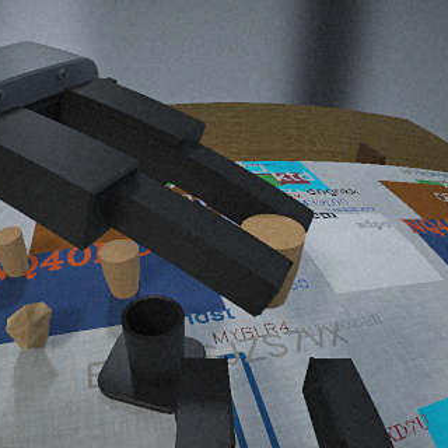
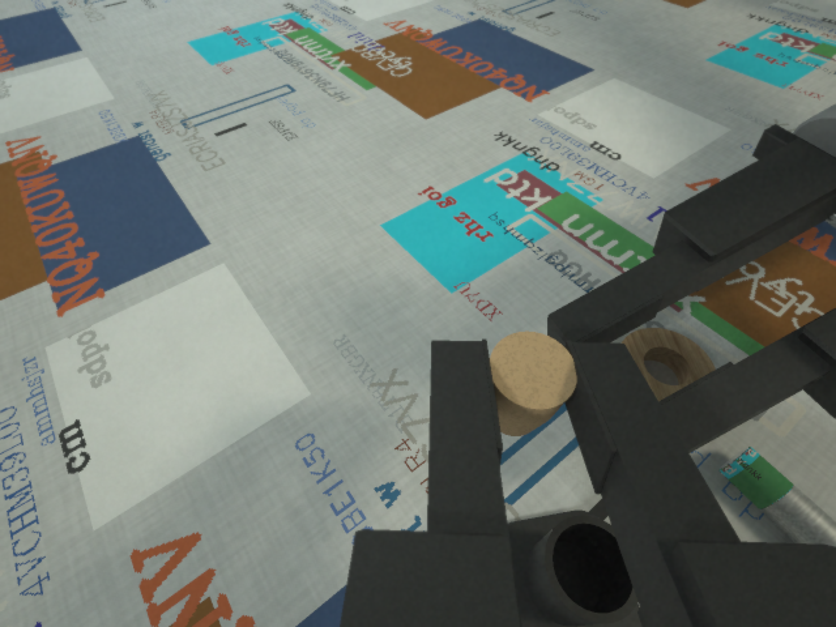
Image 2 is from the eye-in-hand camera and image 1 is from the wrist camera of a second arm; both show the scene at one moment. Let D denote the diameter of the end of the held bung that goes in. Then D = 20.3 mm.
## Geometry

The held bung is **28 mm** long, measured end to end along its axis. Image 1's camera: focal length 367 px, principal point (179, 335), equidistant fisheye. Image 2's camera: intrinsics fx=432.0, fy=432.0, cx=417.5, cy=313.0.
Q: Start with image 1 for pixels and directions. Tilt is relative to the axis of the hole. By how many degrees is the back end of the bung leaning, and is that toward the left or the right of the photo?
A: 3.0°, toward the left.

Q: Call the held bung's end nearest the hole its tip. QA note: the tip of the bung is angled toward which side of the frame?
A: Right

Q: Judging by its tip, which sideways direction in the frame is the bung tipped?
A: Right

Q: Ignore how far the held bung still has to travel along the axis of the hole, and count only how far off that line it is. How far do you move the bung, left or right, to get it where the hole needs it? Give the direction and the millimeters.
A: 43.1 mm left

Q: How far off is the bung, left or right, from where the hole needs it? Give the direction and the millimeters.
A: 43.1 mm right

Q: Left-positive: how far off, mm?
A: -43.1 mm
